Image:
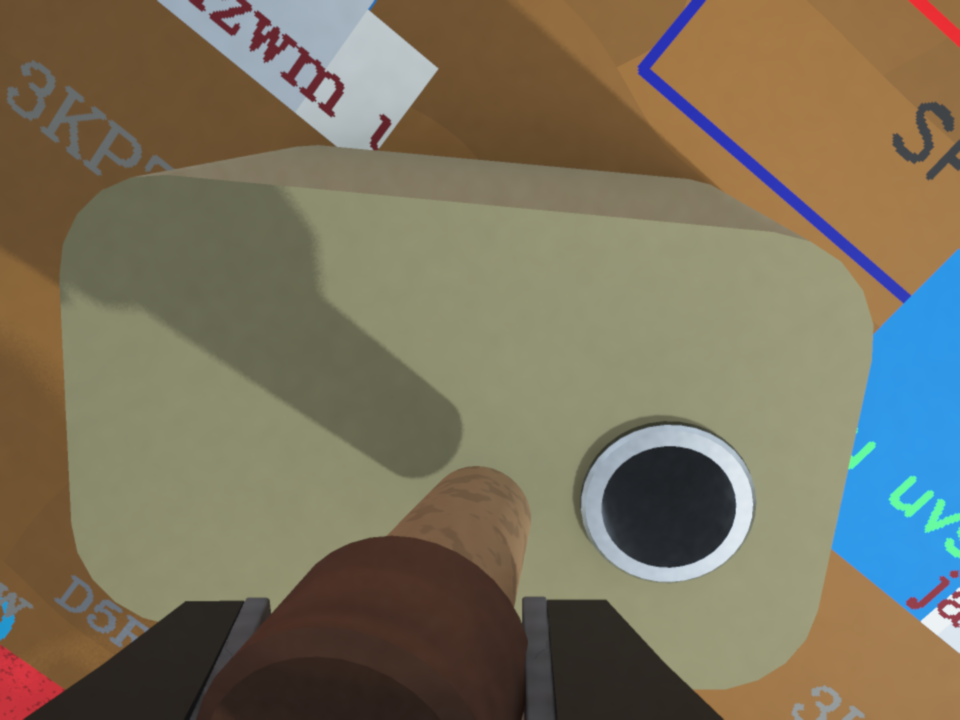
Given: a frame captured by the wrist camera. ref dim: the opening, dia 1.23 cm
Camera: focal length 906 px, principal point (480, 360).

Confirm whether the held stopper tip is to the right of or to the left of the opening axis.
Left

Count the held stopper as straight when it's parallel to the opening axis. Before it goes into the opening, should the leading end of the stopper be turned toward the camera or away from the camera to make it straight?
toward

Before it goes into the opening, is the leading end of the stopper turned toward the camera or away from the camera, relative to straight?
away

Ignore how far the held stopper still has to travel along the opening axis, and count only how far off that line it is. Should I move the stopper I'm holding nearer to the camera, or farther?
I should move it farther.

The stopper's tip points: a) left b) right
b
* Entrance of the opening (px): (668, 508)
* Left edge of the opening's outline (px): (601, 509)
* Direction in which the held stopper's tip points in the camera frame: [0.19, -0.20, 0.96]
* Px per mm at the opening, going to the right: 10.9
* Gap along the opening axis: 5.5 mm
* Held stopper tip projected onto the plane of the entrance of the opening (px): (484, 489)
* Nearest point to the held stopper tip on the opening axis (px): (675, 535)
